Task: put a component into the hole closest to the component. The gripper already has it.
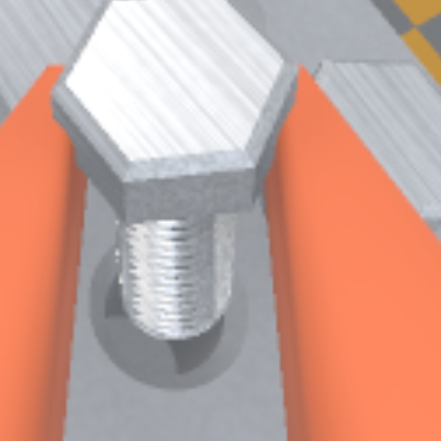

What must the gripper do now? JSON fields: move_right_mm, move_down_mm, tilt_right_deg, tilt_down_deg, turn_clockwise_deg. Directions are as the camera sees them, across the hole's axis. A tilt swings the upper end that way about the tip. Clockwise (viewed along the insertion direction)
{"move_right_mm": 0.3, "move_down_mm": 0.2, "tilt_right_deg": 14, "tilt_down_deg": 5, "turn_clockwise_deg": 0}

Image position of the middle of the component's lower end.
(175, 289)

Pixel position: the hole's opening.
(169, 306)

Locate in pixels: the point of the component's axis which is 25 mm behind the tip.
(175, 93)

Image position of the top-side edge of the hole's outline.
(169, 247)

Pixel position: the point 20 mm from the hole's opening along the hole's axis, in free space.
(249, 193)

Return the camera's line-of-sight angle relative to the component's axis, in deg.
26 degrees

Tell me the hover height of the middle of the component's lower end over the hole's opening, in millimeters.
2.8 mm

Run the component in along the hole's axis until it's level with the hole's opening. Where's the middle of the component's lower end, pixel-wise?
(165, 302)

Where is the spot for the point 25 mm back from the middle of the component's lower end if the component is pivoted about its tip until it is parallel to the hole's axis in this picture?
(283, 134)
